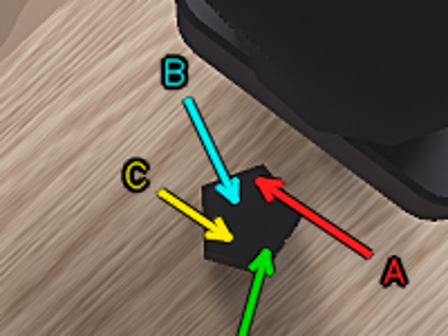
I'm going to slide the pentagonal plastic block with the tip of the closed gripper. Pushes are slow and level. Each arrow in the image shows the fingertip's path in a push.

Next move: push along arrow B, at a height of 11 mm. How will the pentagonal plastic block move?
It slides along with almost no turn.
